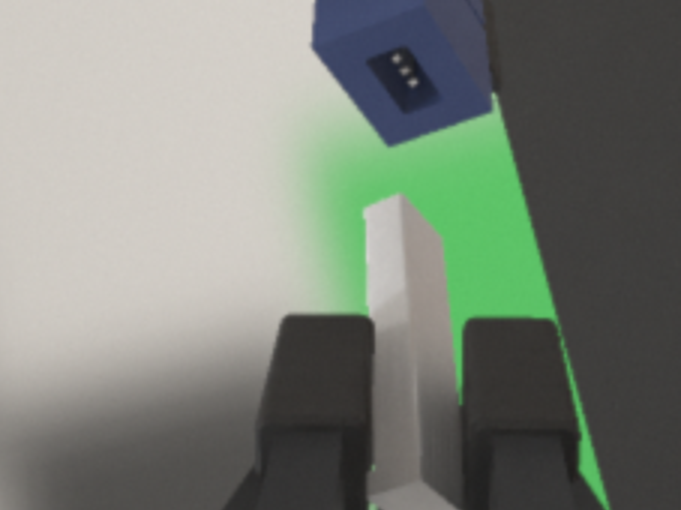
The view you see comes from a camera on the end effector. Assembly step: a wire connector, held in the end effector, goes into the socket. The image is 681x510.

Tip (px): [404, 222]
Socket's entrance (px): [405, 80]
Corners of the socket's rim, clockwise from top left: [363, 60], [406, 44], [445, 100], [404, 115]
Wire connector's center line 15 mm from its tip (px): [413, 352]
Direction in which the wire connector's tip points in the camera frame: [-0.06, -0.64, 0.77]
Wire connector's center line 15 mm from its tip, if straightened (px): [406, 354]
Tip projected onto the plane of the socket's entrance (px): [402, 140]
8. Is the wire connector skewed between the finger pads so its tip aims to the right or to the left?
Left
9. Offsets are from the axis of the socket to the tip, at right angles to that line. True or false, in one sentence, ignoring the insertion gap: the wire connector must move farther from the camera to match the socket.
False, it must not move farther from the camera.
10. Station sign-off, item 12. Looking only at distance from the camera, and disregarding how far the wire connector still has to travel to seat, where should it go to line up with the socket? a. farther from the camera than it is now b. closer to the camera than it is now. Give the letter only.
b
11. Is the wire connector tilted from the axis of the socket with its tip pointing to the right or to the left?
Left
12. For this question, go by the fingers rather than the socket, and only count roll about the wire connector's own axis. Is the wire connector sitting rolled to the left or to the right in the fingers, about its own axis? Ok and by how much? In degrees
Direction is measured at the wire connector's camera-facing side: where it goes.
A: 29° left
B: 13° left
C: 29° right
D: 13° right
A
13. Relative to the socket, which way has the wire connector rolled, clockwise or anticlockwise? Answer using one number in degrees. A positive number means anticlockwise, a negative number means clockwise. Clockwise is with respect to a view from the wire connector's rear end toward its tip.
2
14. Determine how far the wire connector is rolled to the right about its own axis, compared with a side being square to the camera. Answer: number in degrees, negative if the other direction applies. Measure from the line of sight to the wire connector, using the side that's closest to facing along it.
-26
